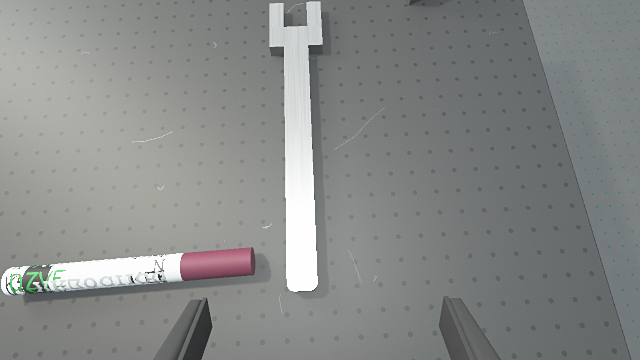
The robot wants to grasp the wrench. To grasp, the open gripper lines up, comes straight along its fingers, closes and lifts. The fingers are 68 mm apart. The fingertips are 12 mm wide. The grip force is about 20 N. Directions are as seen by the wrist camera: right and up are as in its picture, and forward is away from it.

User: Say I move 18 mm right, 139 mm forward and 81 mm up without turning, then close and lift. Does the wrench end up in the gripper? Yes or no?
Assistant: No

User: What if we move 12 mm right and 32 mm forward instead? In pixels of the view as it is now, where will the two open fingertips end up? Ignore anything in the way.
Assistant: [267, 282] and [445, 281]

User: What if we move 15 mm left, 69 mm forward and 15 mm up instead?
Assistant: [222, 228] and [363, 227]

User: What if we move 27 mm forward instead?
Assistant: [231, 286] and [416, 285]

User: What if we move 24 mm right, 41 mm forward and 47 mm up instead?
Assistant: [299, 160] and [467, 158]
